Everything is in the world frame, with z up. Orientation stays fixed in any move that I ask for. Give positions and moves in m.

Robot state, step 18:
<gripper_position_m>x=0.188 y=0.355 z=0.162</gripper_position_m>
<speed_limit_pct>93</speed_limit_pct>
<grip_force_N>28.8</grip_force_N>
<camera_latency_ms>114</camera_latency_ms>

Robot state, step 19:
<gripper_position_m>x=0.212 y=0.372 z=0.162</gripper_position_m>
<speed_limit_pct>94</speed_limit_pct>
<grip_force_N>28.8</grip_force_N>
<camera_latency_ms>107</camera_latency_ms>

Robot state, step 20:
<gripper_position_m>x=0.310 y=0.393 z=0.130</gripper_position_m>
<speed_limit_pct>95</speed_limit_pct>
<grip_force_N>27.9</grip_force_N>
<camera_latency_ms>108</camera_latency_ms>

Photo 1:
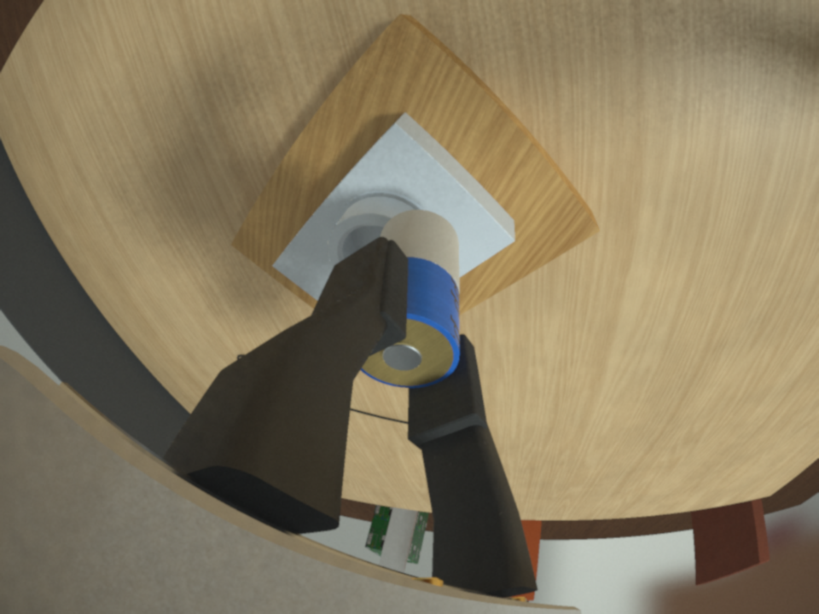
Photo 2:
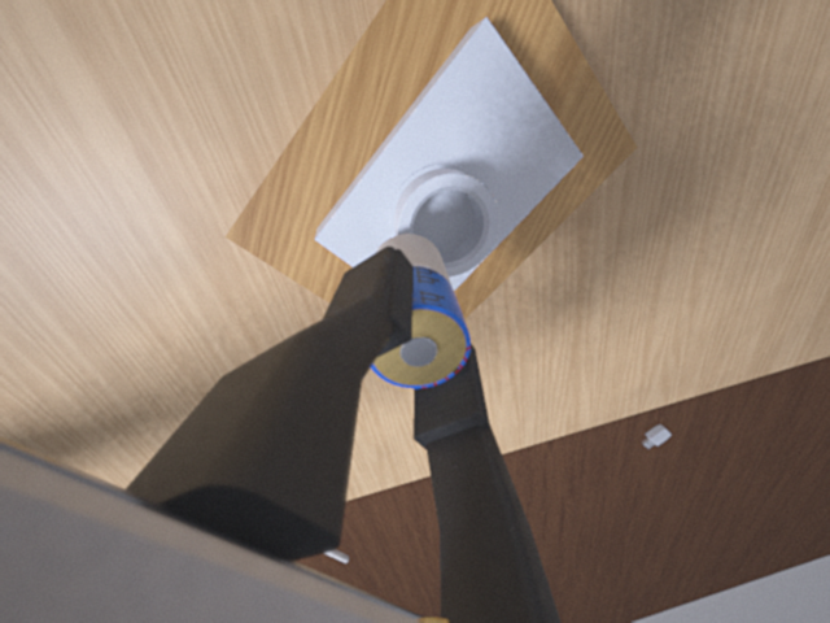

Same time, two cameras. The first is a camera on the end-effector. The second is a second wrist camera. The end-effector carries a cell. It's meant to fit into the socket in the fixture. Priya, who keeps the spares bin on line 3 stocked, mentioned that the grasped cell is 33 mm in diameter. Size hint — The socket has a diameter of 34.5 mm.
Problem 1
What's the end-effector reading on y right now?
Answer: 0.393
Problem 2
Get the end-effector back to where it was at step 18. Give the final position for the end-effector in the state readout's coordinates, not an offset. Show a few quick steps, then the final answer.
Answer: Now at x=0.310 y=0.393 z=0.130
Move by x=-0.122 y=-0.038 z=0.032
x: 0.310 - 0.122 = 0.188
y: 0.393 - 0.038 = 0.355
z: 0.130 + 0.032 = 0.162
Answer: x=0.188 y=0.355 z=0.162
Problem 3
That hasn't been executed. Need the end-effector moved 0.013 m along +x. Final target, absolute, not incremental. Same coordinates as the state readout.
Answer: x=0.323 y=0.393 z=0.130
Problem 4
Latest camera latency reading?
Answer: 108 ms
